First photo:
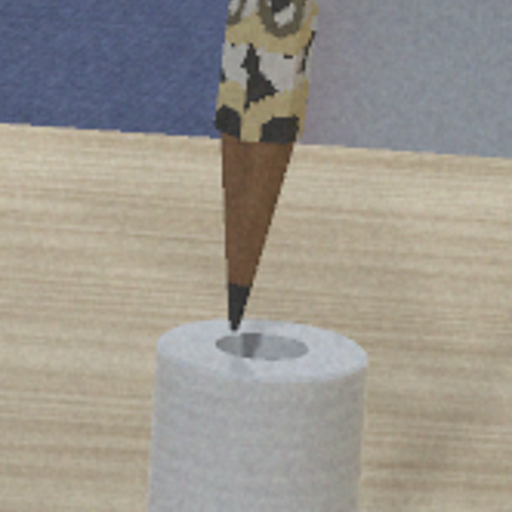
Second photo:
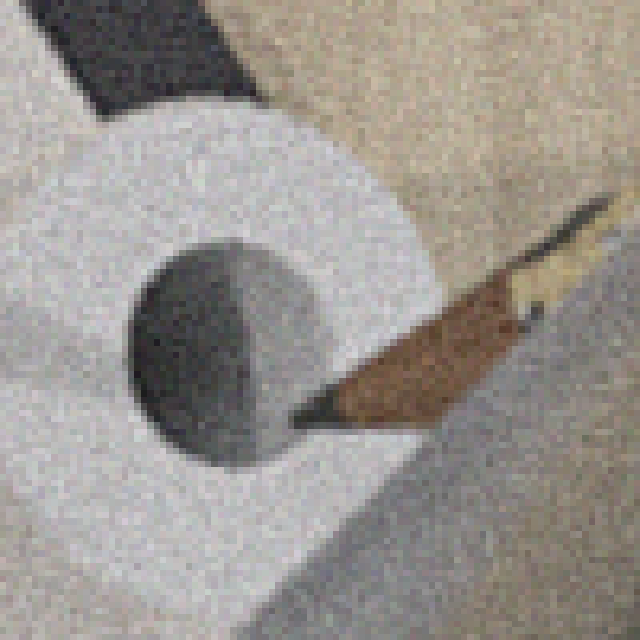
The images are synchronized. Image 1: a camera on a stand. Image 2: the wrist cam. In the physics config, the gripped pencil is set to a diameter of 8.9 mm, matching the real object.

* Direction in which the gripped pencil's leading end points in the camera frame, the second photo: [-0.68, 0.26, 0.68]
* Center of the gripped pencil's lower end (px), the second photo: (296, 420)
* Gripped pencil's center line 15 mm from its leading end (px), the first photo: (252, 182)
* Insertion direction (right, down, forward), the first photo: [-0.06, 1.00, -0.01]
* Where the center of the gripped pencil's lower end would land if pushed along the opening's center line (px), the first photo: (232, 349)
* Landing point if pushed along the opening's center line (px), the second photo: (273, 425)
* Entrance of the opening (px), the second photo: (231, 353)
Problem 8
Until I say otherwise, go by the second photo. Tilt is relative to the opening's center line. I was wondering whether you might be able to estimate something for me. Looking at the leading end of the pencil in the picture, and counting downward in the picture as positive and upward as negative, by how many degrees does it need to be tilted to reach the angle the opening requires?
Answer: -3°
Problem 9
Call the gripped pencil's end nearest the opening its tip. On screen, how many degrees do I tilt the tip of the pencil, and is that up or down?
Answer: 3°, up
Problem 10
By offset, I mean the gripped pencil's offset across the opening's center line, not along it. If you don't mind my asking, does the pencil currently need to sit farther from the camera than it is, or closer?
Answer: closer
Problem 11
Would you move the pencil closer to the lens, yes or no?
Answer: Yes
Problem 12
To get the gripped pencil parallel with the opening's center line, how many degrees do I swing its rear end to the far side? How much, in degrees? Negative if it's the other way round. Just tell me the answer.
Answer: -5
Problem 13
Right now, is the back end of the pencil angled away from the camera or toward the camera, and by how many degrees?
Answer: Away from the camera, 5 degrees
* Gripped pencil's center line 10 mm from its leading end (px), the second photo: (439, 375)
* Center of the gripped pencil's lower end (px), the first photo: (233, 329)
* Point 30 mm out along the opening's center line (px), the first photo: (279, 48)
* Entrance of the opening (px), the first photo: (262, 346)
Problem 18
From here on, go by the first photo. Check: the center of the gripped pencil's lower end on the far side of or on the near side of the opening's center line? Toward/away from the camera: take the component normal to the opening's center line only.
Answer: Near side
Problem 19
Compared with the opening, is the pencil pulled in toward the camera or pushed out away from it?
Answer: Pulled in
